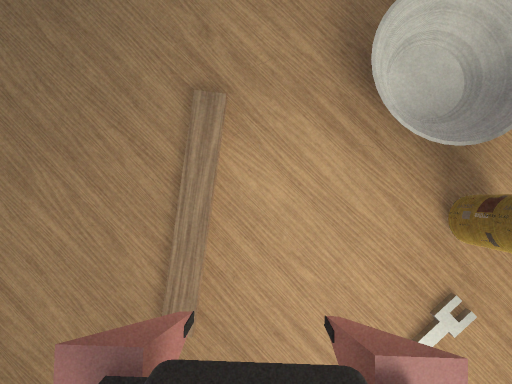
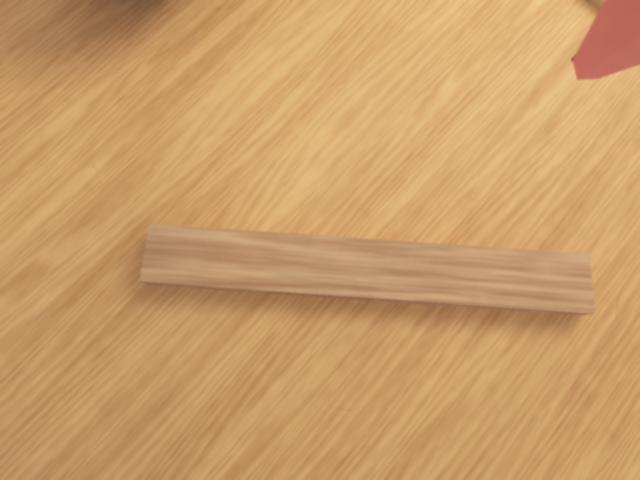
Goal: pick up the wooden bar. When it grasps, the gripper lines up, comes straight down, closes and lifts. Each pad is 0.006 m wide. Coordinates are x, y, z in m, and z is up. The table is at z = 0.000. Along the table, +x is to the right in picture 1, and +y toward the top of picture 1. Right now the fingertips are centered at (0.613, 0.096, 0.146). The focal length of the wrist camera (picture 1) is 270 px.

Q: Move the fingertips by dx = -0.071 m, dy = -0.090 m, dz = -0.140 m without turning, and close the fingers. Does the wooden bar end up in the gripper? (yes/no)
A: no
